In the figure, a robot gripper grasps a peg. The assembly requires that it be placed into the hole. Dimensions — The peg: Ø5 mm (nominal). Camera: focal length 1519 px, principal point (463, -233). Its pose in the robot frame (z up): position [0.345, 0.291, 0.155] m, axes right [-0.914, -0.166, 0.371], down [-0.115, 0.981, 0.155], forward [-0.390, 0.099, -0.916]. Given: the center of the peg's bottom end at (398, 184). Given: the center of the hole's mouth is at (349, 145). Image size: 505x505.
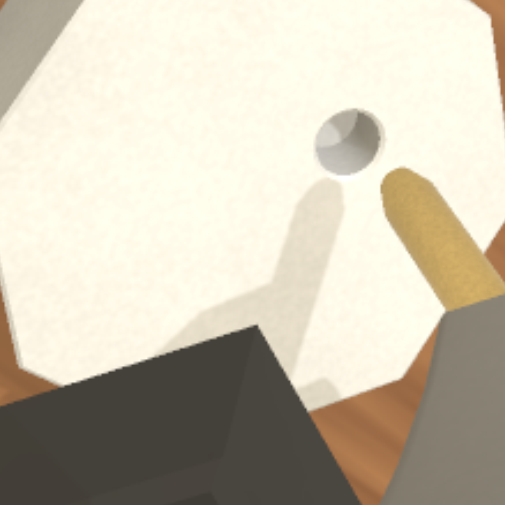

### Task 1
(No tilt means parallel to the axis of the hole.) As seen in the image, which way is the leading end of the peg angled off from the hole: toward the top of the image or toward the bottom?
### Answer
top

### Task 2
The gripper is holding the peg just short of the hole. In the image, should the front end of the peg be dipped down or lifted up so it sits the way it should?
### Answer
down

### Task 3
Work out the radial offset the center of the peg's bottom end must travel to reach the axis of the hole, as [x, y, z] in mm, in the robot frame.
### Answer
[0.3, 1.4, 0.0]

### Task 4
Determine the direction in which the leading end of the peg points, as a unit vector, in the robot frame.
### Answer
[0.06, -0.13, -0.99]

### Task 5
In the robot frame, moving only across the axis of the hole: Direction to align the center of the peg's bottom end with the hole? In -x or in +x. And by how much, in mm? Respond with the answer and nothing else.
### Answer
+x, 0.3 mm

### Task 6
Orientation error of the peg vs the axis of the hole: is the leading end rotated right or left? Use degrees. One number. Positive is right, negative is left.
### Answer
-2

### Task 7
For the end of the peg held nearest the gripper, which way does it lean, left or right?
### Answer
right

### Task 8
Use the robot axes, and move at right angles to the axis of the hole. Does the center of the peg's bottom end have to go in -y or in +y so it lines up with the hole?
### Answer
+y

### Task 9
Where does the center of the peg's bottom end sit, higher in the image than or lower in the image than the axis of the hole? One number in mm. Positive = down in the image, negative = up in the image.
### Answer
-1.3

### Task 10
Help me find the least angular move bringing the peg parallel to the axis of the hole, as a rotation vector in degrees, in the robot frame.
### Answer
[8, 4, 0]
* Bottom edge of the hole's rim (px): (350, 176)
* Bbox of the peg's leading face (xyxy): [380, 167, 415, 201]
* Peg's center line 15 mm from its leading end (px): (466, 283)
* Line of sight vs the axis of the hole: 29°
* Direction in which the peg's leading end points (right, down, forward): [-0.40, -0.29, 0.87]
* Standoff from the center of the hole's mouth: 12.4 mm
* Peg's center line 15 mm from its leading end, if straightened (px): (460, 261)
